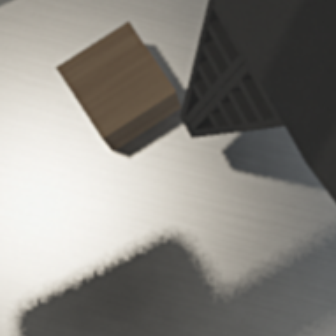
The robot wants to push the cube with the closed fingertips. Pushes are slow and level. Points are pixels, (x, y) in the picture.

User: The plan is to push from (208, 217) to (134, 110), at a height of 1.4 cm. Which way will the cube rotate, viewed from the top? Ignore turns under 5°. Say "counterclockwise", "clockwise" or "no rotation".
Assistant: no rotation
